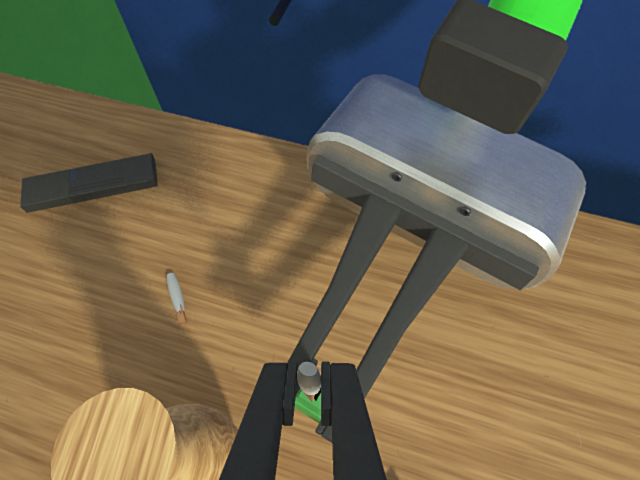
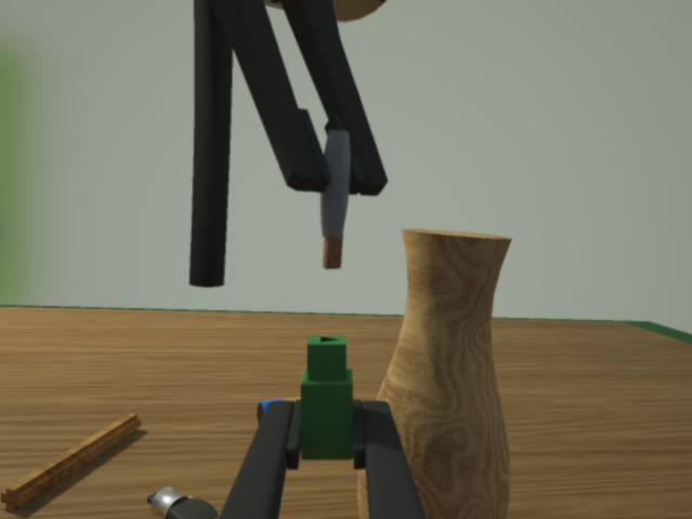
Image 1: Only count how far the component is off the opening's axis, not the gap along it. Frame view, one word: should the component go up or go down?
up
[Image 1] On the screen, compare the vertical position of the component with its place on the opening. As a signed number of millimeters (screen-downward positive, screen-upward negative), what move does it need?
-3 mm
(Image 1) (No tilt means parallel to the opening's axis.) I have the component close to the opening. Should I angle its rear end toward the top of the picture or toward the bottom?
Bottom
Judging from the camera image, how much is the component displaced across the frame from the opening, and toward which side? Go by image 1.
2 mm toward the left
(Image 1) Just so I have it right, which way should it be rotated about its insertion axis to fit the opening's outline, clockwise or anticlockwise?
Clockwise
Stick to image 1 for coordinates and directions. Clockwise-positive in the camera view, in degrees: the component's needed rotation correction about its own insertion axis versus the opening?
12°
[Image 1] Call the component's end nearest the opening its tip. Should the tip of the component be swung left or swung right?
It should be swung left.
